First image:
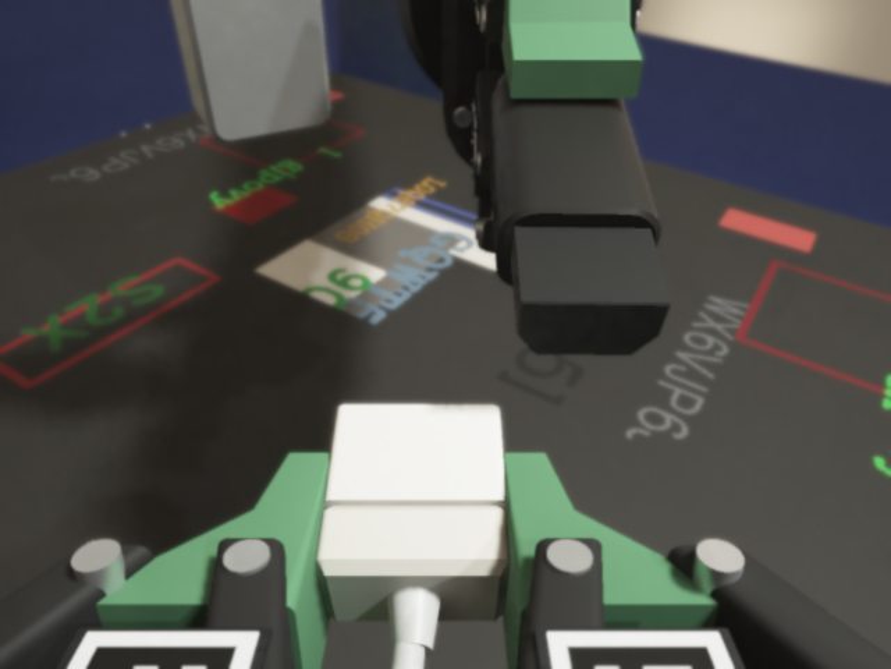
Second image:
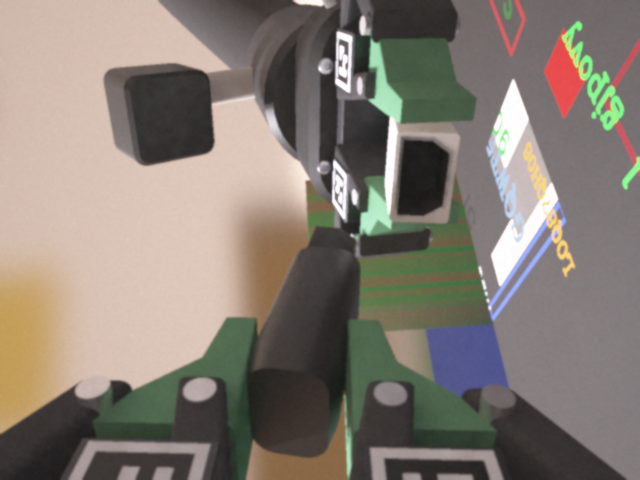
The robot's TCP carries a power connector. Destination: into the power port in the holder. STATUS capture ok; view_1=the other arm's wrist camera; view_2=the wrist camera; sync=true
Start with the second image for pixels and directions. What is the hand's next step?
Swing the power connector's back end 6 deg right, pivoting on its leading end. Move the power connector 22.4 mm right and 19.0 mm toward the camera. Then guide it straight in.
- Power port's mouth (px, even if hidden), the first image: [419, 437]
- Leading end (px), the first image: [589, 330]
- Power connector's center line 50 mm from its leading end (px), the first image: [552, 110]
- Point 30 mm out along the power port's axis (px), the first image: [424, 300]
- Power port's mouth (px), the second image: [423, 179]
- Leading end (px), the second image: [335, 259]
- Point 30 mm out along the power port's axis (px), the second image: [441, 237]
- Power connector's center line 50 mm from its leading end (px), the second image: [291, 404]
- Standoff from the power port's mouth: 1.3 mm
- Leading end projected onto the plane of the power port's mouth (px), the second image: [336, 256]
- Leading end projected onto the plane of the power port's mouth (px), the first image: [591, 337]
